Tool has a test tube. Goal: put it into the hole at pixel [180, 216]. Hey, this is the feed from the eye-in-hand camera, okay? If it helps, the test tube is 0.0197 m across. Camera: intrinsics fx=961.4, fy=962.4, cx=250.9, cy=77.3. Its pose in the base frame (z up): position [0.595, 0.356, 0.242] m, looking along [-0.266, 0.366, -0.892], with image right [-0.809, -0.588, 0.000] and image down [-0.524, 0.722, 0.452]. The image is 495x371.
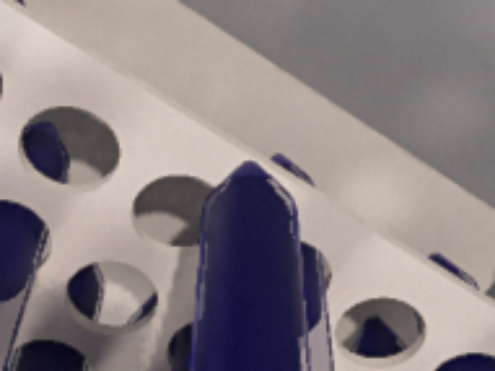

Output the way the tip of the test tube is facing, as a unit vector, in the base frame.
[0.00, 0.00, -1.00]

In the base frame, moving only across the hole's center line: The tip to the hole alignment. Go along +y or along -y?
+y

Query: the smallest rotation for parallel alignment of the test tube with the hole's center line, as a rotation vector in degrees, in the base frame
[0, 0, 0]

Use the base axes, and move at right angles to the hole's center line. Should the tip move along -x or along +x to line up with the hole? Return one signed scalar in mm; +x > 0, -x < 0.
3.4

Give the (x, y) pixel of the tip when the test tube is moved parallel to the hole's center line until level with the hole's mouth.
[249, 155]

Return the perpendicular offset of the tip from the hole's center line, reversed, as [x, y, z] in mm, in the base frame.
[3.4, 22.9, 0.0]

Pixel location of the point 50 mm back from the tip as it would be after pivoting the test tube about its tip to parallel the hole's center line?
[249, 324]

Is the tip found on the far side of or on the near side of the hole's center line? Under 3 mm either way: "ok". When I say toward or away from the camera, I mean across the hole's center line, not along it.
near side

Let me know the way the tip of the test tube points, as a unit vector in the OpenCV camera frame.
[0.00, -0.45, 0.89]

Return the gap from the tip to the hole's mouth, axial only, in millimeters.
5.9 mm

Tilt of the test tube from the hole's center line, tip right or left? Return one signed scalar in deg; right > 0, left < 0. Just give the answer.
-0.2

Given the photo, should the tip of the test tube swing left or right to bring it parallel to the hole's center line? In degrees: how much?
right, 0.2 degrees

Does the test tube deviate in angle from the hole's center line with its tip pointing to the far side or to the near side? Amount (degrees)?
0.0 degrees

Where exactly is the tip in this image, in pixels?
[249, 169]

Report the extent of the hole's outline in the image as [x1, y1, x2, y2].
[131, 174, 229, 256]

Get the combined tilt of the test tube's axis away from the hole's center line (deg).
0.2 degrees
